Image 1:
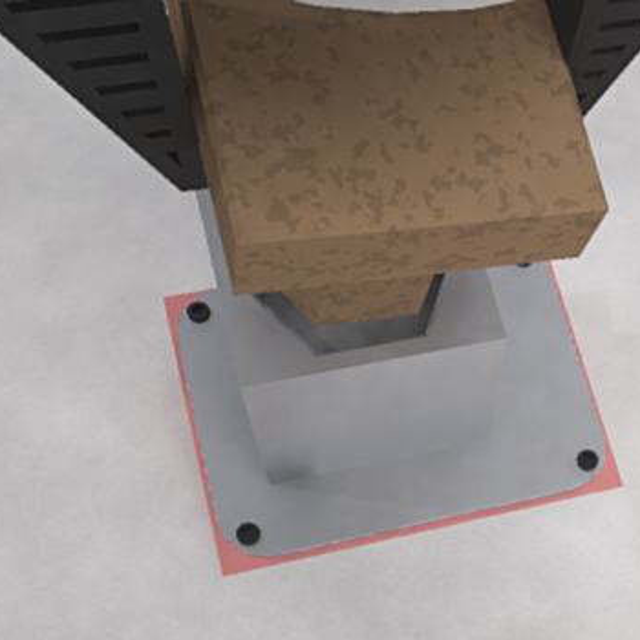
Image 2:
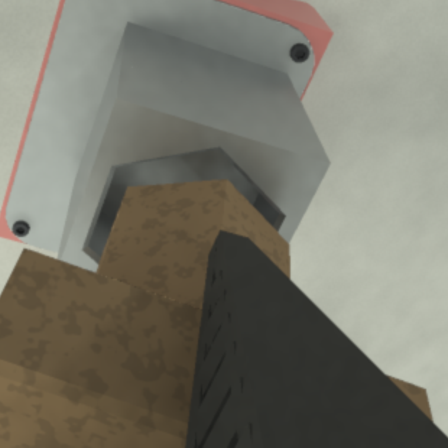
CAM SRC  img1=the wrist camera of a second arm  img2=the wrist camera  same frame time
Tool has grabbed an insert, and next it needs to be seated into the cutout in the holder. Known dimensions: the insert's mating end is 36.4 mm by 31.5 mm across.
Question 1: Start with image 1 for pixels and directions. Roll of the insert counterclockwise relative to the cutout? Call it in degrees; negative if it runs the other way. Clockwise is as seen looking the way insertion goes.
0

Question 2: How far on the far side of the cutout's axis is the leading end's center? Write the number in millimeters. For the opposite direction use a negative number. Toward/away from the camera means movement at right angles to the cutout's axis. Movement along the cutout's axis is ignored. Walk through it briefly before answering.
Image 1: leading end at [346, 238], cutout at [350, 261]
Image 2: leading end at [192, 250], cutout at [182, 233]
Let g be the gap along the axis, d the offset away from image 1's camera, and s the offset to the right in image 1
s ≈ -0.3 mm
In image 1 it looks 3.9 mm out along the axis: 0.54 g + 0.84 d = 3.9
In image 2 it looks 1.7 mm across the axis (right is positive): 0.86 d - 0.52 s = 1.7
Solving: g = 4.4 mm, d = 1.8 mm
Final answer: 1.8

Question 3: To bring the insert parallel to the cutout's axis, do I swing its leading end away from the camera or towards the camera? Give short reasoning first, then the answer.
Leading end at [346, 238]
50 mm back along its center line: [387, 61]
If it were straight, that would be at [329, 25]
The difference has a component of 31.2 px towards the camera
At about 5.95 px/mm, that's 31.2 / 5.95 = 5.2 mm
Its back end leans asin(5.2 / 50) = 6° that way, so its leading end points away from the camera
Final answer: Towards

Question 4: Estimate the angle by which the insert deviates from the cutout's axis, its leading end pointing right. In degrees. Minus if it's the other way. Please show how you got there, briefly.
Leading end at [346, 238]
50 mm back along its center line: [387, 61]
If it were straight, that would be at [329, 25]
The difference has a component of 55.4 px right
At about 7.48 px/mm, that's 55.4 / 7.48 = 7.4 mm
Its back end leans asin(7.4 / 50) = 9° that way, so its leading end points left
Final answer: -9
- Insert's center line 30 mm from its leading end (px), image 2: [169, 390]
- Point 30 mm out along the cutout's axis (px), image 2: [189, 353]
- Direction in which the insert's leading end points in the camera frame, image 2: [0.14, -0.49, 0.86]
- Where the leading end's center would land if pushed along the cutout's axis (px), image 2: [191, 235]
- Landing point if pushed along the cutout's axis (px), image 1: [348, 252]
